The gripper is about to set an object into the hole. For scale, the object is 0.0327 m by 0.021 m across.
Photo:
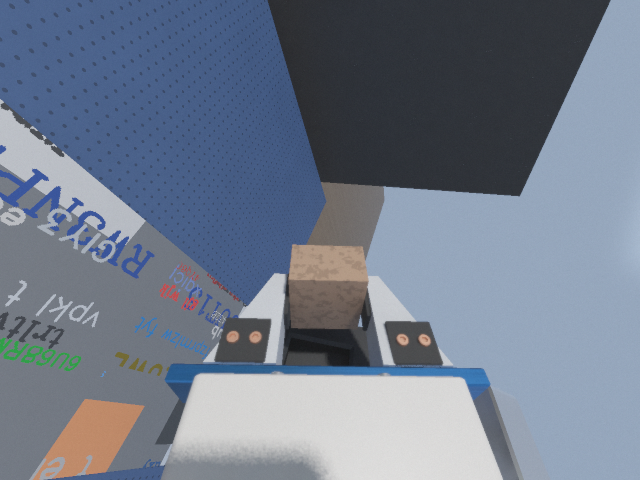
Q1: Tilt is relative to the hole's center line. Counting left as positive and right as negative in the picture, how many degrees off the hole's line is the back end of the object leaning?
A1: 2.0°
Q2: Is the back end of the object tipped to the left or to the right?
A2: left
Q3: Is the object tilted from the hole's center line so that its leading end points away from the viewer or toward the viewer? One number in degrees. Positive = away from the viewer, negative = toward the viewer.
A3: 2.8
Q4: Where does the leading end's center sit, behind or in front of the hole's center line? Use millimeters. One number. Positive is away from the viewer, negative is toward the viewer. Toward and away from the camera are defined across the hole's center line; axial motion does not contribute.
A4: 15.2
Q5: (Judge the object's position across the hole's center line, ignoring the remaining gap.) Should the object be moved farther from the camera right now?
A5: No
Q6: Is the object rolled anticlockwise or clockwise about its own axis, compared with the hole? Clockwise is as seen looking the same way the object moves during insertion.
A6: Anticlockwise
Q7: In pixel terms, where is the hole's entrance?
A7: (317, 360)
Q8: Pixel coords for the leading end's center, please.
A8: (324, 310)
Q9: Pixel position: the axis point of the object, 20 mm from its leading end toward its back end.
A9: (326, 286)
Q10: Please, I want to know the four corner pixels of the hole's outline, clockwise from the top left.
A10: (291, 335), (350, 347), (346, 389), (279, 374)
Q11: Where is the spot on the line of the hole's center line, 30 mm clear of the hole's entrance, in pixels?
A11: (321, 328)
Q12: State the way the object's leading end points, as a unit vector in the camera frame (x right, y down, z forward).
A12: [-0.04, 0.75, 0.66]
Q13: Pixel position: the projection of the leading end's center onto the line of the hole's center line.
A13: (320, 336)
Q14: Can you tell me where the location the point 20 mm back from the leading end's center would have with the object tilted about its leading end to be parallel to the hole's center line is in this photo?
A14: (327, 284)
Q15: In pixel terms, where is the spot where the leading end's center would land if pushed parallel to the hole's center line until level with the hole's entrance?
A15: (320, 335)
